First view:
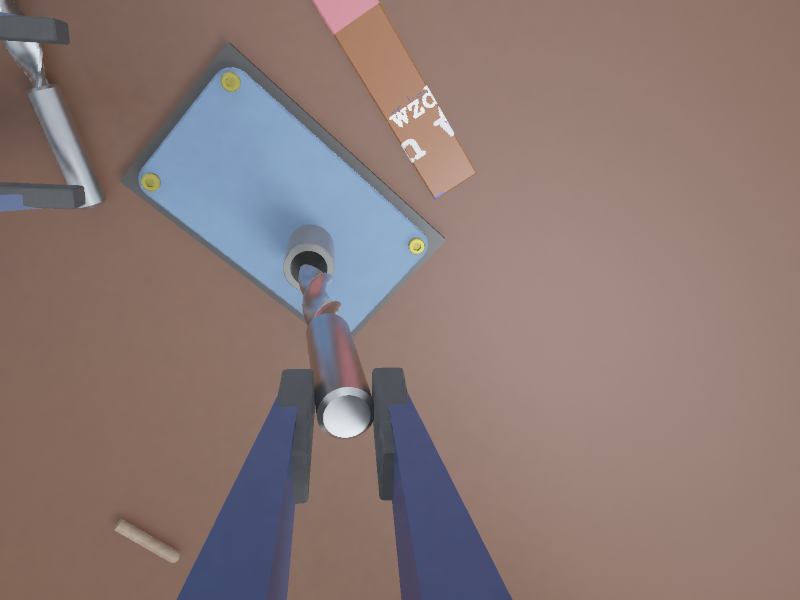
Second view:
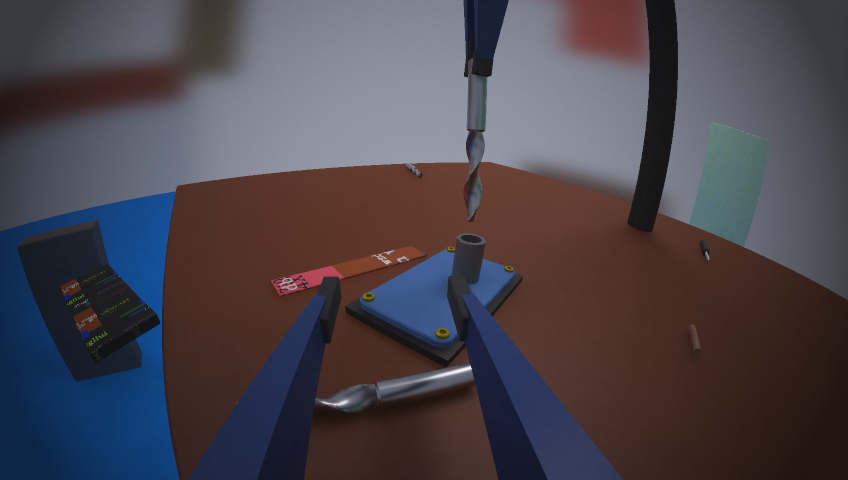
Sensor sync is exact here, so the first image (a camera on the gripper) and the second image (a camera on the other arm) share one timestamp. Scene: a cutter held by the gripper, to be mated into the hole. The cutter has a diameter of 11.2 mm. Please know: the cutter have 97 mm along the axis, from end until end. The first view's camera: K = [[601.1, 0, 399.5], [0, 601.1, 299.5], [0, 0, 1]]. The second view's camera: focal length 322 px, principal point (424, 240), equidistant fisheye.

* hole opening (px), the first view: (308, 268)
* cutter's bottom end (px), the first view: (314, 275)
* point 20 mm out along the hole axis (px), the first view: (306, 287)
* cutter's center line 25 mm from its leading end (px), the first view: (319, 298)
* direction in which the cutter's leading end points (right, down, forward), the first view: [-0.19, -0.31, 0.93]
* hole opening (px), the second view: (471, 238)
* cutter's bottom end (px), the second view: (470, 220)
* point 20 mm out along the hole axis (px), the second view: (476, 207)
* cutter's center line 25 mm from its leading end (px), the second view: (473, 179)
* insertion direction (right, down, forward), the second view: [-0.09, 0.92, 0.37]
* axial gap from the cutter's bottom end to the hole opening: 11.2 mm
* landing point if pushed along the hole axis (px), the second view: (468, 237)
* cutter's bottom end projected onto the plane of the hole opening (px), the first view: (315, 265)
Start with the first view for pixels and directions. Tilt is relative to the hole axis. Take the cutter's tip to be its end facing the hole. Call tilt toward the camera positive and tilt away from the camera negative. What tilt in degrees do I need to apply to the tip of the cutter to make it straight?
+3°
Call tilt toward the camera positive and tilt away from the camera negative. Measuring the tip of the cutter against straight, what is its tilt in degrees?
-3°
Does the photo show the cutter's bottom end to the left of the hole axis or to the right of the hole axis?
right
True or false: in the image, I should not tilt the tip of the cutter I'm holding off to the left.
True
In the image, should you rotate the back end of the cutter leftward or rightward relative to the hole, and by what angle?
Leftward, 5°
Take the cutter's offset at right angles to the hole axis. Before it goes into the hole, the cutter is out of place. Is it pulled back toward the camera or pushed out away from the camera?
Pulled back
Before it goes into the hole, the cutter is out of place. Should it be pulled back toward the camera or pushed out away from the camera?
Pushed out
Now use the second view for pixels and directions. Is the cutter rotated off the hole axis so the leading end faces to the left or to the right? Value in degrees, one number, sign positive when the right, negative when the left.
4
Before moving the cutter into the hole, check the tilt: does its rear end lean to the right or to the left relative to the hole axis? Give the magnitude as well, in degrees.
4° left
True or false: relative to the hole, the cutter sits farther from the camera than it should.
True
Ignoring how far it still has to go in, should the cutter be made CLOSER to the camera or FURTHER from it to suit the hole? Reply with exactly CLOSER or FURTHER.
CLOSER
